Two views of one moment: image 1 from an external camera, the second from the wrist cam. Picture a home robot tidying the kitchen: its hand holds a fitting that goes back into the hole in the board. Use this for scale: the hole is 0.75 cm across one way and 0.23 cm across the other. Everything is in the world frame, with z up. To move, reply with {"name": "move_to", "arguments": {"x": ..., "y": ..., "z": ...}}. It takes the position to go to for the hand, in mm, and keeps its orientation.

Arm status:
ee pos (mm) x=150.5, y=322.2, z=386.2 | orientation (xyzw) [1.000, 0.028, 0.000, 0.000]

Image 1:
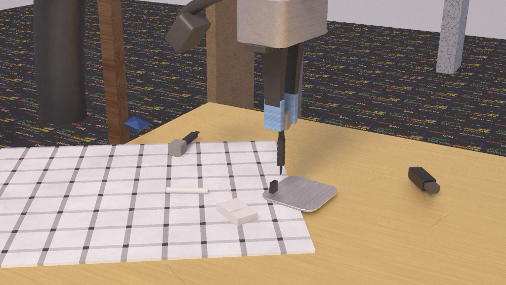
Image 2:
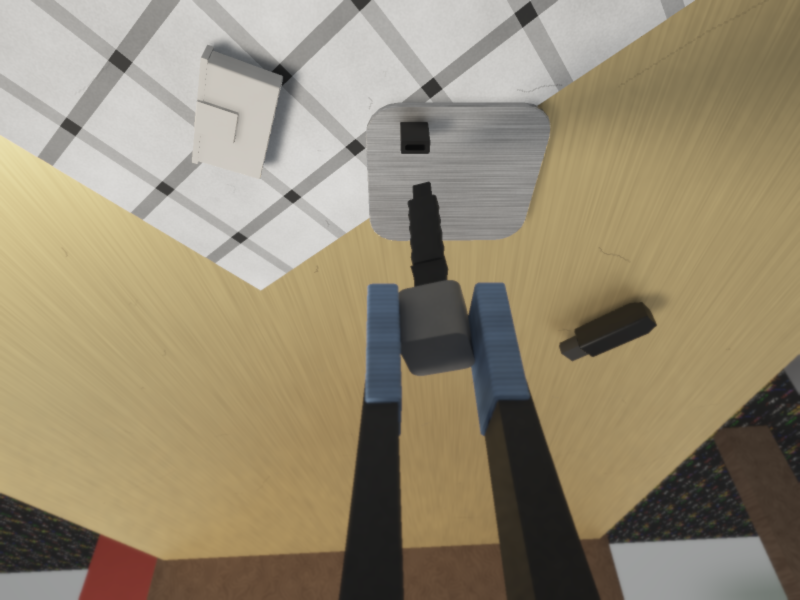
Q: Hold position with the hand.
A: {"name": "move_to", "arguments": {"x": 150.5, "y": 322.2, "z": 386.2}}

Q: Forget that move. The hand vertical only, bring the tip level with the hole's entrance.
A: {"name": "move_to", "arguments": {"x": 150.5, "y": 322.2, "z": 375.3}}

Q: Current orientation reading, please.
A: [1.000, 0.028, 0.000, 0.000]
